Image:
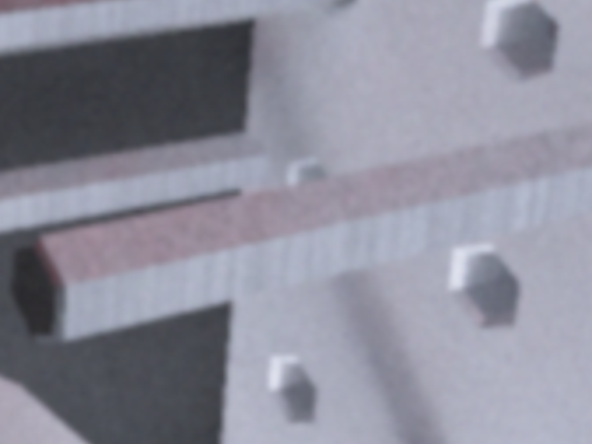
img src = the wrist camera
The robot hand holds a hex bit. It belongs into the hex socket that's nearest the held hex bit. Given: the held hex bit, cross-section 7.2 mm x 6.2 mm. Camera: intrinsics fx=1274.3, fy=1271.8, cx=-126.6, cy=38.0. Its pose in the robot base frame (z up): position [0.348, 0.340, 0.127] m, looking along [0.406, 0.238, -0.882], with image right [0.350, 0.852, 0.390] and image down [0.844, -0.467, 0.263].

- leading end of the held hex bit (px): (254, 158)
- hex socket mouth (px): (311, 194)
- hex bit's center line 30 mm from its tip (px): (31, 197)
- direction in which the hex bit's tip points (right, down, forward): [0.94, -0.11, 0.33]
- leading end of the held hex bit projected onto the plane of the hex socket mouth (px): (315, 146)
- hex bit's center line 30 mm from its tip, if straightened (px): (37, 201)
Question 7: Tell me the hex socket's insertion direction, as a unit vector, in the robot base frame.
[0.37, 0.93, 0.00]
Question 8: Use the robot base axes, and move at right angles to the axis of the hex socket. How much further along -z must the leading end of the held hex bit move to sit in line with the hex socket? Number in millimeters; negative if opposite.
0.0
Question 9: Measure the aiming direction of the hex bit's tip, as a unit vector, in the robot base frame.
[0.37, 0.93, 0.04]
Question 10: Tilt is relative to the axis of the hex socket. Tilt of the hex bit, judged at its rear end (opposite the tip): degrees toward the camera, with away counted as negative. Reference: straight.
-2°
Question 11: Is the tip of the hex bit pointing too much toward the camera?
Yes
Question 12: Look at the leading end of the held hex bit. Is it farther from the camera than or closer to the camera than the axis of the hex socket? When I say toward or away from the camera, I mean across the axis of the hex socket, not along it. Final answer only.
closer
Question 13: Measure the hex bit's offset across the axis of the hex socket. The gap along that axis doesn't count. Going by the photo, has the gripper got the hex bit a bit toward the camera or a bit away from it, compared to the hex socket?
A bit toward the camera, 3.0 mm.
